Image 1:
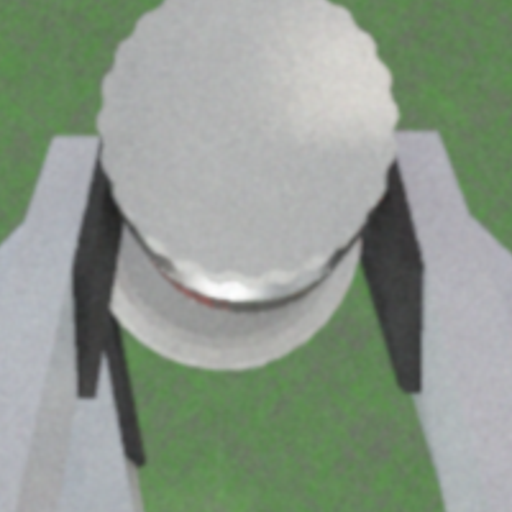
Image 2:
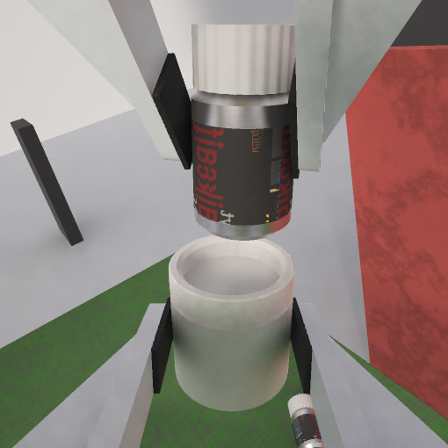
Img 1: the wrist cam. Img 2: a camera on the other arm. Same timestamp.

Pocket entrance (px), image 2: [231, 262]
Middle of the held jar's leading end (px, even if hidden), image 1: [245, 197]
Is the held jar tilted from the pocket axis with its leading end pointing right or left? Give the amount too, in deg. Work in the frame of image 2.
0°
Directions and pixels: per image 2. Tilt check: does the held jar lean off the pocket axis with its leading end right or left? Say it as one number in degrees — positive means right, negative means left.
0
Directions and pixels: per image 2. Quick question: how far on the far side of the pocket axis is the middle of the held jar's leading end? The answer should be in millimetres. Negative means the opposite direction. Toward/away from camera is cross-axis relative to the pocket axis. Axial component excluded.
0.0
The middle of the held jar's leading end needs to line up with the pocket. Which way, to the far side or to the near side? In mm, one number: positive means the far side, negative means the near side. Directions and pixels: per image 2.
0.0
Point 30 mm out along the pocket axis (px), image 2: [231, 144]
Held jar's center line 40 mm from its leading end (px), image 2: [245, 41]
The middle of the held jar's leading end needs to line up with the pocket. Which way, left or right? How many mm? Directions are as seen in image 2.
Left, 2.5 mm
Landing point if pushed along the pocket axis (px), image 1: [245, 211]
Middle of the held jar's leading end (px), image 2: [242, 221]
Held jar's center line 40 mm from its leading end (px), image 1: [247, 126]
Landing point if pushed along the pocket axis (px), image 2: [241, 262]
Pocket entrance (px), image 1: [223, 216]
